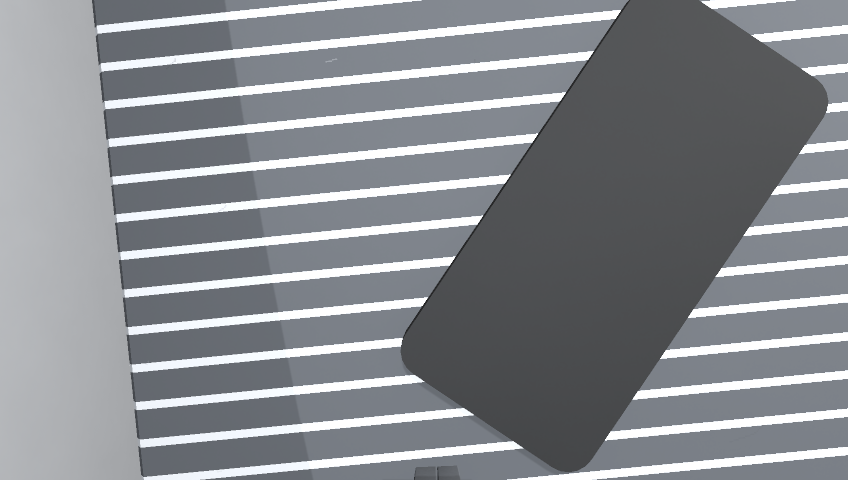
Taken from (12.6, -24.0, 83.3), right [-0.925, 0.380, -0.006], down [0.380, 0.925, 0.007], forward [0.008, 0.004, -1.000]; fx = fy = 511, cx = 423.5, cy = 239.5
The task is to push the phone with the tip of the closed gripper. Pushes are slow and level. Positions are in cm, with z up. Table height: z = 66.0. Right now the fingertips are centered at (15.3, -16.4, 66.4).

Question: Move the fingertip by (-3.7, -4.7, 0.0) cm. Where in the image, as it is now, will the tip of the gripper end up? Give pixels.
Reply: (485, 306)

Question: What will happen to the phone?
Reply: It slides, and turns clockwise by about 10° (seen from above).
